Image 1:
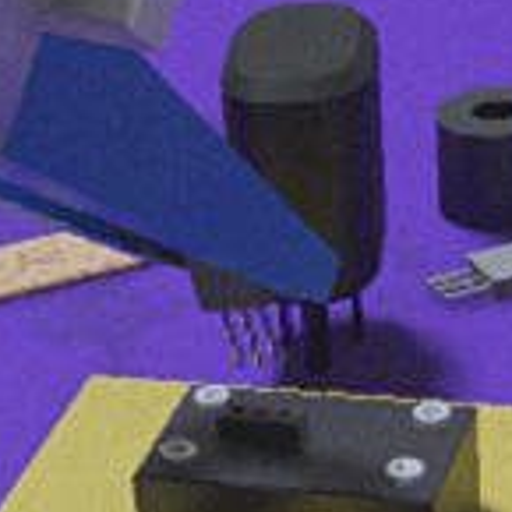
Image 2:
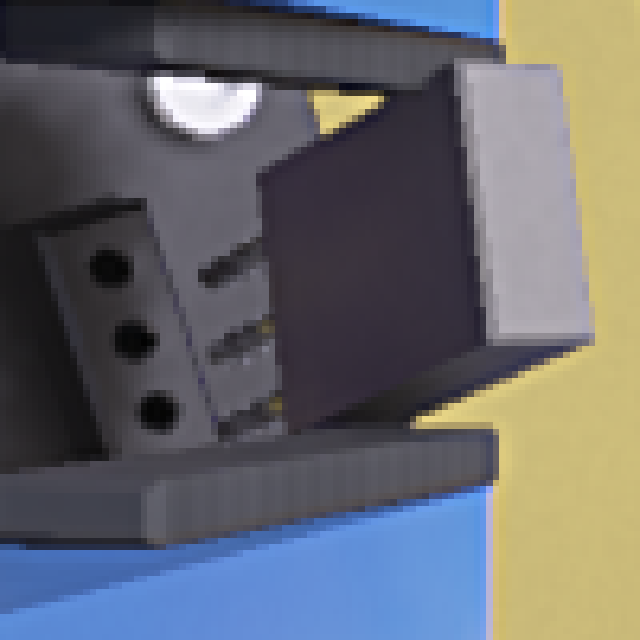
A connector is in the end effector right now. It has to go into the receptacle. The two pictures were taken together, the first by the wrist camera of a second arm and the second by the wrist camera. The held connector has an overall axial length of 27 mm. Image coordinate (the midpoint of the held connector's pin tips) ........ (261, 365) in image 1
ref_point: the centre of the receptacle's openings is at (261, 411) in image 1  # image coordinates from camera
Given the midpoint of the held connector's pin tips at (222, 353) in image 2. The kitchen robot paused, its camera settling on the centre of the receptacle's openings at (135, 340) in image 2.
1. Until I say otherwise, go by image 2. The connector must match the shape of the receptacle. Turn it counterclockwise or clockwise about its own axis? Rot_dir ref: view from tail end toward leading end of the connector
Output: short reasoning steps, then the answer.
Across its leading end, its midline runs from (212, 263) to (232, 444)
Matched to the receptacle, that would run from (183, 268) to (261, 438)
So it's rolled about 19° clockwise
So: Counterclockwise
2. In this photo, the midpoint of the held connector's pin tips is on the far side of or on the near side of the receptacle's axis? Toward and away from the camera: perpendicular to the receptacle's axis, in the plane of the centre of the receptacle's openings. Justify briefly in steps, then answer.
Image 2: leading end at (222, 353), receptacle at (135, 340)
Image 1: leading end at (261, 365), receptacle at (261, 411)
Let g be the gap along the axis, d the offset away from image 2's camera, and s the offset downward in image 2
s ≈ 0.2 mm
In image 2 it looks 3.5 mm out along the axis: 0.41 g + 0.91 d = 3.5
In image 1 it looks 6.3 mm out along the axis: 0.87 g + 0.35 d - 0.34 s = 6.3
Solving: g = 7.1 mm, d = 0.7 mm
So: Far side
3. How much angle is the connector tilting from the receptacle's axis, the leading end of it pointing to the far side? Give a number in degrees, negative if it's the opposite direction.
+2
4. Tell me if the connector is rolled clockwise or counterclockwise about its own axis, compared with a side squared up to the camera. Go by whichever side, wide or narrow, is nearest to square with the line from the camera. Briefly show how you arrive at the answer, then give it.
Across its leading end, its midline runs from (212, 263) to (232, 444)
Square to the camera, that would run from (173, 272) to (270, 434)
So it's rolled about 25° clockwise
So: Clockwise
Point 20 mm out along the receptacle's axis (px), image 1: (249, 282)
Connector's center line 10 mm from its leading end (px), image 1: (240, 299)
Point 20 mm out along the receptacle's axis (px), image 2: (349, 360)
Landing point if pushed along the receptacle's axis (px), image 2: (151, 346)
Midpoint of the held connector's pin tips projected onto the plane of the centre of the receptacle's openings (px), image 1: (265, 409)
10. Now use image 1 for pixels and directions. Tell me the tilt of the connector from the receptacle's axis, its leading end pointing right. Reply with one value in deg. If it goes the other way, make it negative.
+12
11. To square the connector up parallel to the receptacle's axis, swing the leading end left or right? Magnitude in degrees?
12° left
